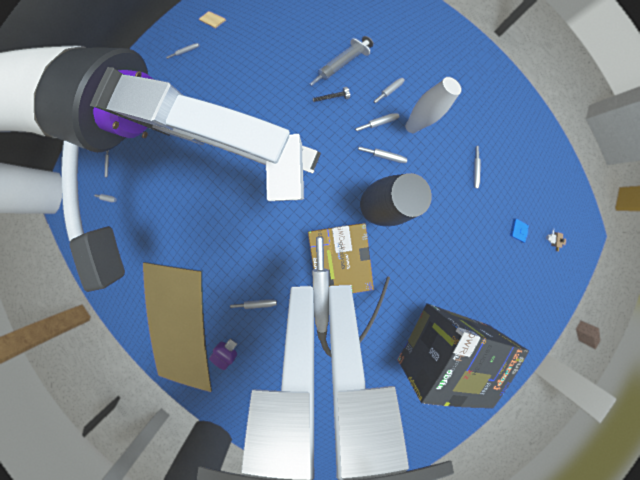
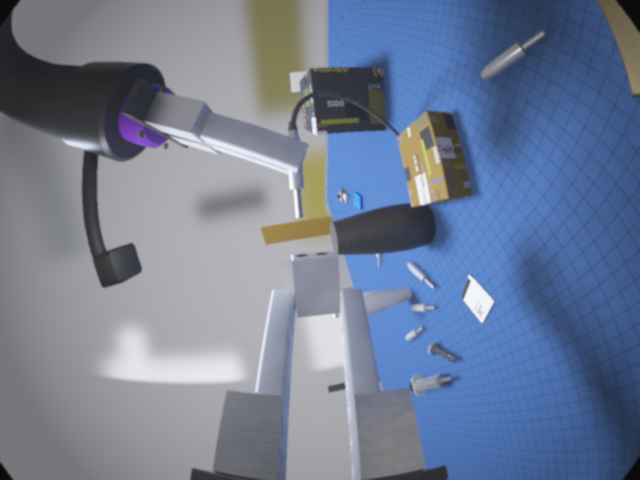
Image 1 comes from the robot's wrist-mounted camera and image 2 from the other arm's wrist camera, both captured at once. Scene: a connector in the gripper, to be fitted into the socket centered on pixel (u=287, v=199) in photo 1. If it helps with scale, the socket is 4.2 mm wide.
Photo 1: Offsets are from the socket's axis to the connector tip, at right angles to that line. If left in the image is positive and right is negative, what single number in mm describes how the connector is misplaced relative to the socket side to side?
-15.9 mm
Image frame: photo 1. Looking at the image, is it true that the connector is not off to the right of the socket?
No
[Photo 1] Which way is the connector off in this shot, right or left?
It's off to the right.
